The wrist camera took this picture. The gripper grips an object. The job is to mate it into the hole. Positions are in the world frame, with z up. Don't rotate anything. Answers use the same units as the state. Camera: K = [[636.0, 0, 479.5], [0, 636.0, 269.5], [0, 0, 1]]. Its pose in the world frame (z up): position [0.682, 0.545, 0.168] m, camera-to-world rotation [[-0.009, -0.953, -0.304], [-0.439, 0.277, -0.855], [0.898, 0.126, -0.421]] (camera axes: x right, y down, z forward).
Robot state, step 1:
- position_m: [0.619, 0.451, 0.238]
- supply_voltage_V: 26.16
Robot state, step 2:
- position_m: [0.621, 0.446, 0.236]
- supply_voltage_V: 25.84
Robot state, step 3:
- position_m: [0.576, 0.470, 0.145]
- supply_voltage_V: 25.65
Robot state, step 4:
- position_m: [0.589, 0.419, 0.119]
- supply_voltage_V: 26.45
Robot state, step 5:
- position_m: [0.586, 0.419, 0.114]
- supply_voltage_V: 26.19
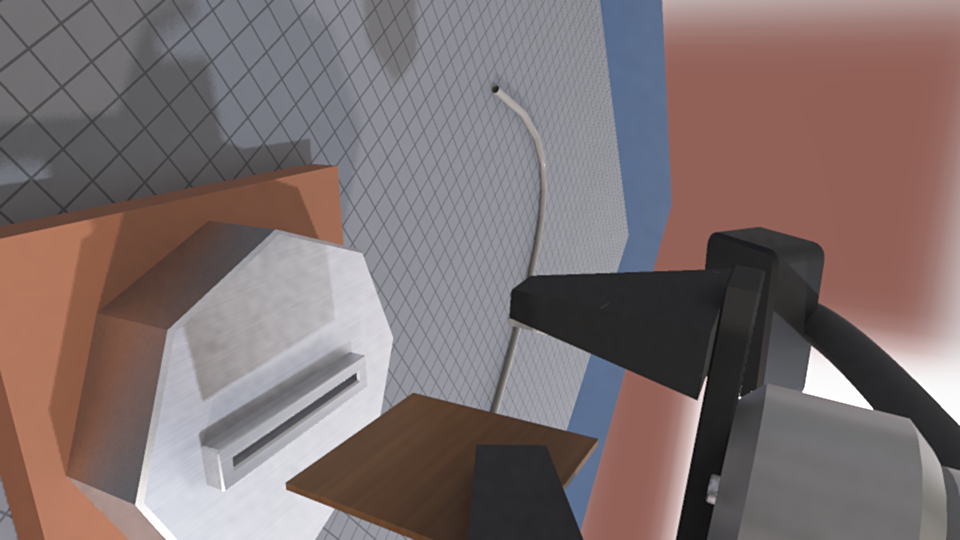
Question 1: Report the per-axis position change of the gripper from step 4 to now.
[-0.003, 0.000, -0.005]
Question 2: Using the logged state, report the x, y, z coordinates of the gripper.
[0.586, 0.419, 0.114]
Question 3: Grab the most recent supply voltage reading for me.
26.19 V
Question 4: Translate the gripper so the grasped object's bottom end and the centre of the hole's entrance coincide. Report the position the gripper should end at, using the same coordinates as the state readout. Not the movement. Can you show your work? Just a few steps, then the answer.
Now at [0.586, 0.419, 0.114]
Move by [0.000, -0.003, -0.021]
x: 0.586 + 0.000 = 0.586
y: 0.419 - 0.003 = 0.416
z: 0.114 - 0.021 = 0.093
So: [0.586, 0.416, 0.093]
